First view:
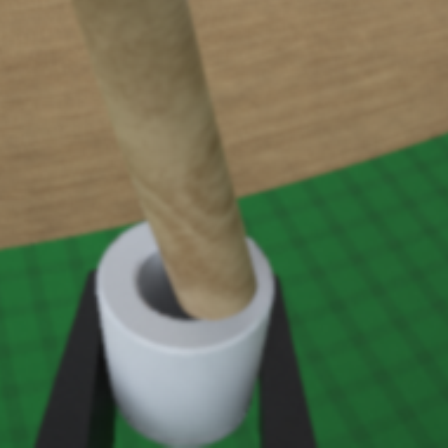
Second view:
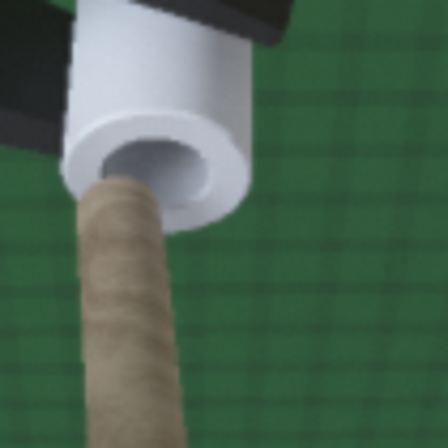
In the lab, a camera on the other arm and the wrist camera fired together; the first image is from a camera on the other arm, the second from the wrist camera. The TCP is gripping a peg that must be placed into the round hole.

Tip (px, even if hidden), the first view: (218, 290)
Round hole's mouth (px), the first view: (185, 278)
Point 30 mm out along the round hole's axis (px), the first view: (194, 36)
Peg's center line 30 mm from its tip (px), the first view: (139, 33)
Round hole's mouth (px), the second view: (156, 176)
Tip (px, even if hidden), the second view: (118, 206)
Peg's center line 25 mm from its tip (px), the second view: (134, 404)
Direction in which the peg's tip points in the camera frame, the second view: [0.00, -0.73, 0.69]
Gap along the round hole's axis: 2 mm
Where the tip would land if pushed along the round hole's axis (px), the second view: (119, 189)
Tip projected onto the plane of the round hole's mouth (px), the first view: (217, 301)
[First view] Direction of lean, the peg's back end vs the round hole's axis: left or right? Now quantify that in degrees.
Left, 13 deg
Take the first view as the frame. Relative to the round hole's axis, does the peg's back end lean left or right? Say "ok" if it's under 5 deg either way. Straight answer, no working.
Left
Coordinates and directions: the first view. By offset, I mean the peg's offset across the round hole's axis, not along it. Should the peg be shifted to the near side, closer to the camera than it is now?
No
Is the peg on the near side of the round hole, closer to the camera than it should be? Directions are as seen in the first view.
Yes
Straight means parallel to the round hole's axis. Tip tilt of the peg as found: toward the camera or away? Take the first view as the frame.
As found, the tip is tilted 2° toward the camera.
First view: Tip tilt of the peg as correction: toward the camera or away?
As correction, the tip should be tilted 2° away from the camera.
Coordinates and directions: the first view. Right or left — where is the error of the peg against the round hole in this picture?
Right
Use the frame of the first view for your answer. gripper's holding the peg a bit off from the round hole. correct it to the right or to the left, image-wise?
to the left
